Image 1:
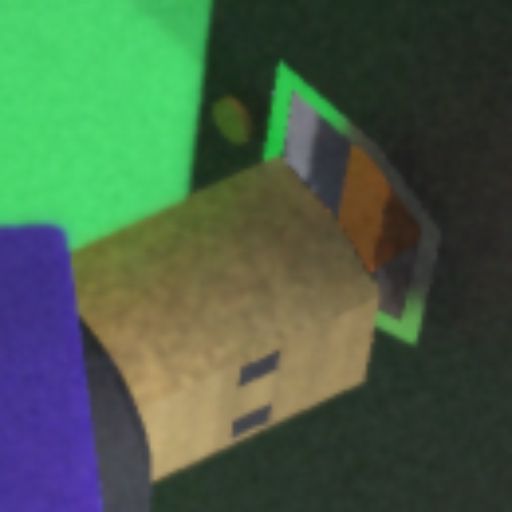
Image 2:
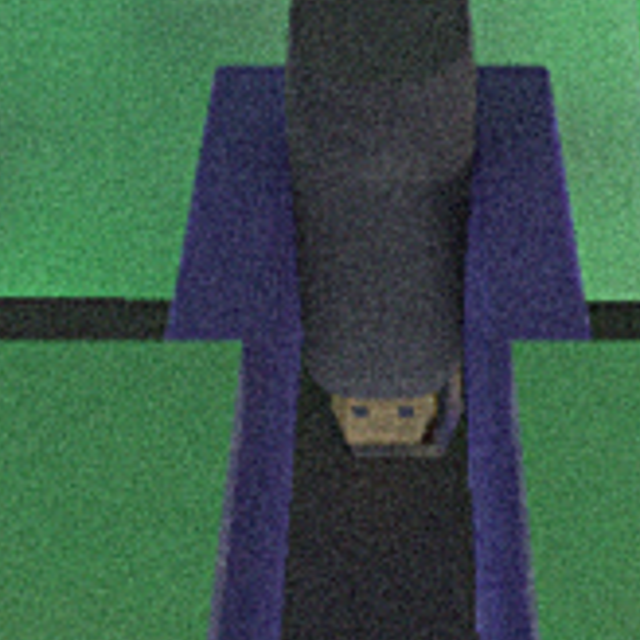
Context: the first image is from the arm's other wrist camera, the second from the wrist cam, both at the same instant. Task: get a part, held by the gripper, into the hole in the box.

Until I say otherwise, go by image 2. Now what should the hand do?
Tilt the part's tail end 8° toward the camera, pivoting on its tip. Shift the part 1 mm right and 1 mm away from the camera. Then push it straight in.
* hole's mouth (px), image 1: (346, 216)
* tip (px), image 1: (324, 275)
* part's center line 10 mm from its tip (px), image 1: (112, 375)
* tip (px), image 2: (383, 404)
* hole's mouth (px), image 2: (398, 399)
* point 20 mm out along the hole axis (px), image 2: (402, 302)
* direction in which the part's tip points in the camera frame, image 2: [0.00, 0.60, 0.80]
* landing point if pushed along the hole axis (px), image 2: (383, 412)
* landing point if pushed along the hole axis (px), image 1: (361, 253)
